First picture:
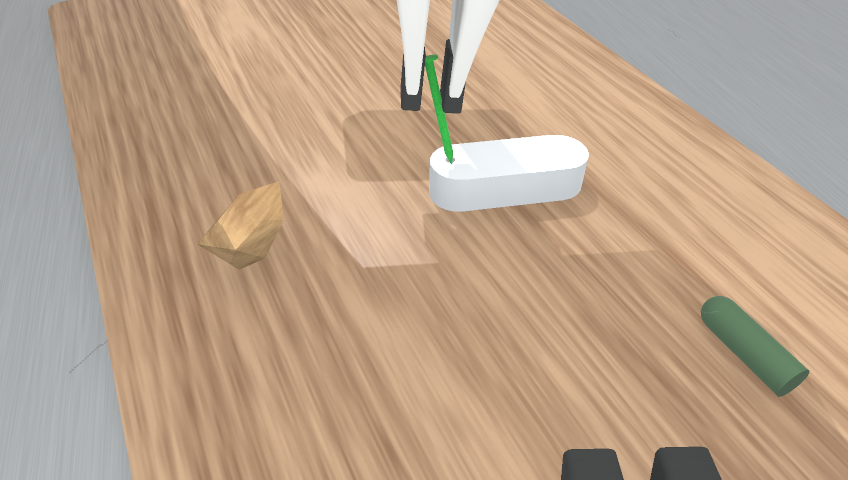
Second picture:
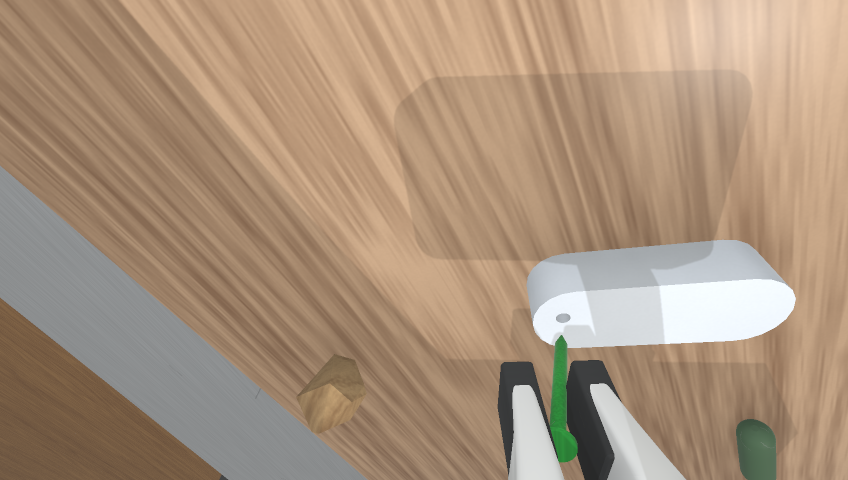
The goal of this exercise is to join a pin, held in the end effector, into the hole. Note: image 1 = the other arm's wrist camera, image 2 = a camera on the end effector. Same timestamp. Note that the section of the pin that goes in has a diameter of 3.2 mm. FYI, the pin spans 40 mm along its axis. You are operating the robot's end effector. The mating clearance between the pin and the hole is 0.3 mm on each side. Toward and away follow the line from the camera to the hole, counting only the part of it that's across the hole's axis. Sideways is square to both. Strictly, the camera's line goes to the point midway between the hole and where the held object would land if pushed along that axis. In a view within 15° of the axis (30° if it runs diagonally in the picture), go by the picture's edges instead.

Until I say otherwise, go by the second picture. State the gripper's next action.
Swing the pin's back end 7.2° right and 21.7° farther from the camera, pivoting on its leading end. Move the pin 1 mm right and 5 mm closer to the camera. Then push it straight in.
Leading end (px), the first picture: (451, 164)
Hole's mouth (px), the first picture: (450, 159)
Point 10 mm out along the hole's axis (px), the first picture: (451, 138)
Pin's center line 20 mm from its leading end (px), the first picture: (440, 113)
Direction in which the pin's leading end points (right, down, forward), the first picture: [0.22, 0.87, 0.43]
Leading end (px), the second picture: (561, 335)
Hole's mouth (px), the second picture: (563, 318)
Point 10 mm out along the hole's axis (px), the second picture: (570, 347)
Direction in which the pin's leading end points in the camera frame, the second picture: [0.33, -0.30, 0.90]
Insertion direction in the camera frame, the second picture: [0.09, -0.60, 0.80]
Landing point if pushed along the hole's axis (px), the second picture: (560, 330)
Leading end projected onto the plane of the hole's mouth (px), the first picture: (451, 167)
